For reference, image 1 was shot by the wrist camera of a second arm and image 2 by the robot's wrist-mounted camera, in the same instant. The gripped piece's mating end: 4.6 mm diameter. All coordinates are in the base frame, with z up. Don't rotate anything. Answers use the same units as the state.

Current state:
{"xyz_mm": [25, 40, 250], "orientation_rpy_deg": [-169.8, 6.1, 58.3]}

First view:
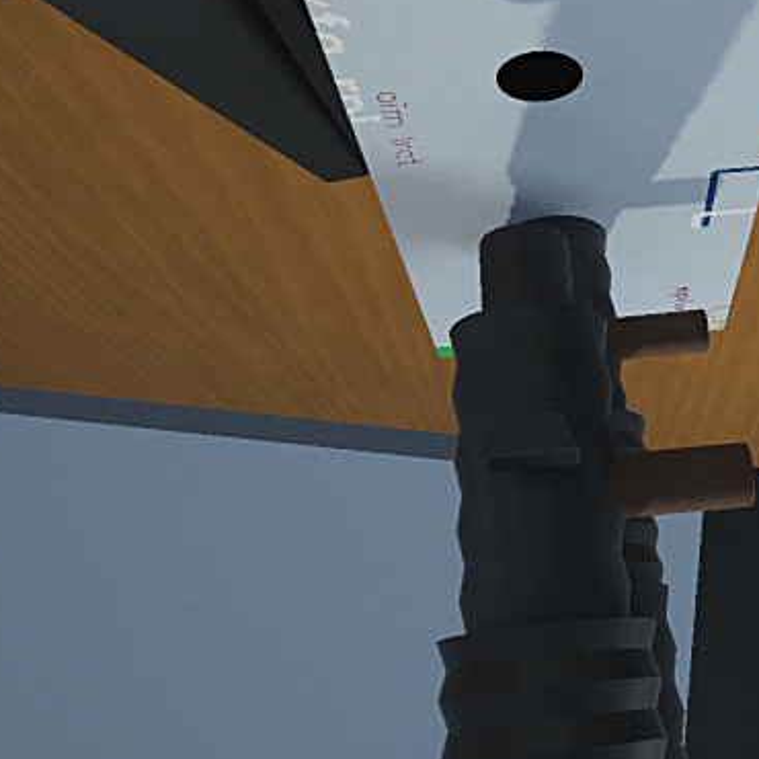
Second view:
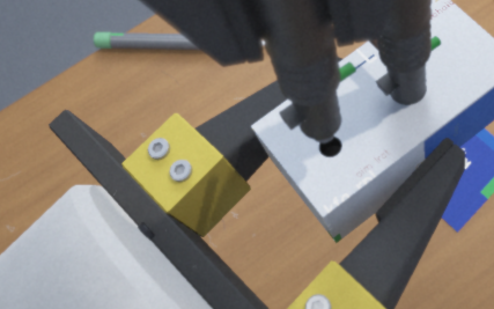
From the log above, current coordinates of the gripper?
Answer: [25, 40, 250]
